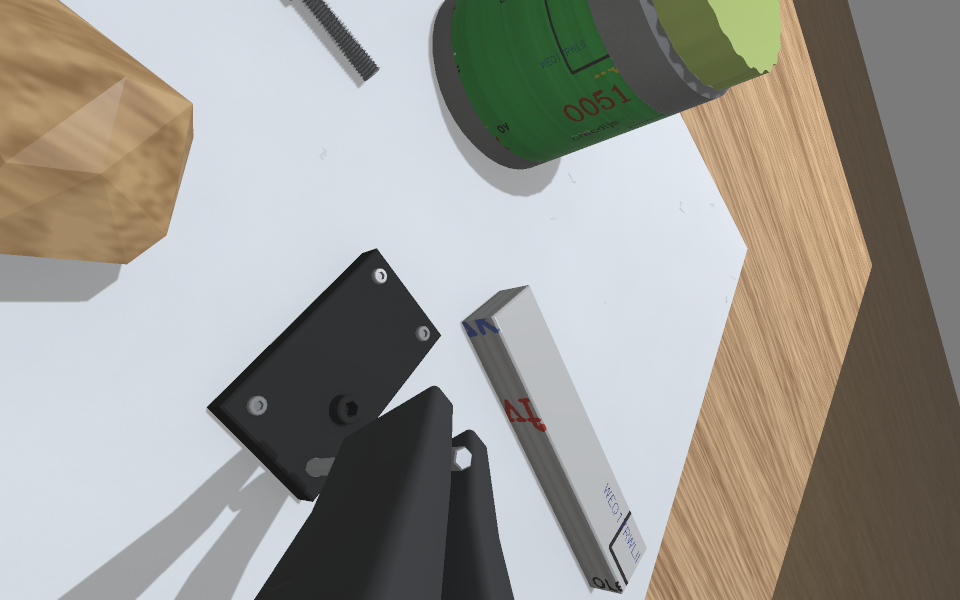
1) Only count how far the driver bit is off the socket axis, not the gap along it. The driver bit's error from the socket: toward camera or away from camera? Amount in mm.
Toward camera, 14.3 mm.
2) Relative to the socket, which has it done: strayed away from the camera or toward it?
toward
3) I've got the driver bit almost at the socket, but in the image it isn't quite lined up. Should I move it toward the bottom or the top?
top
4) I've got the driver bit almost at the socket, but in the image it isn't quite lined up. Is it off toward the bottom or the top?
bottom
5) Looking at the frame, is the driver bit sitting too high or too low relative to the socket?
Too low
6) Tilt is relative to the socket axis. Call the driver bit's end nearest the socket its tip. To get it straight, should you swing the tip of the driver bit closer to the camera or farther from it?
closer
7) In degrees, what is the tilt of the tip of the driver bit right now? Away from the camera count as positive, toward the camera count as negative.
+8°
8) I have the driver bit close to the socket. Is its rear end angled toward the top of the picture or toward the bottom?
Top
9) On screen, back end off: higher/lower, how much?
Higher, 4°
